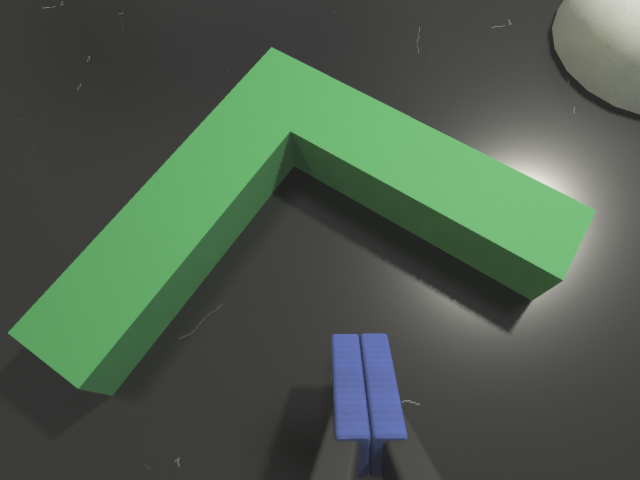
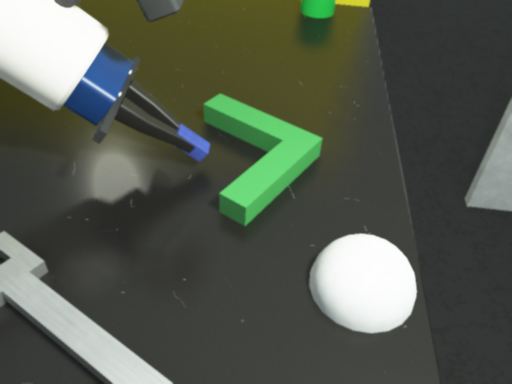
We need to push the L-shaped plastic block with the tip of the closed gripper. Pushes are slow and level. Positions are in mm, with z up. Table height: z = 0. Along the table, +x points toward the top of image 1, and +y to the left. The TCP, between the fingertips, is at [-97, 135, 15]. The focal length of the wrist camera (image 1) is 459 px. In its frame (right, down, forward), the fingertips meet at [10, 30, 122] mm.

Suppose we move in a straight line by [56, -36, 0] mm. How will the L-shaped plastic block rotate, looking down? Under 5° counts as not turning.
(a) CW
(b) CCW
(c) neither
b

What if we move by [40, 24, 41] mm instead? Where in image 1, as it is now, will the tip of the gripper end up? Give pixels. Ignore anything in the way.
[254, 132]
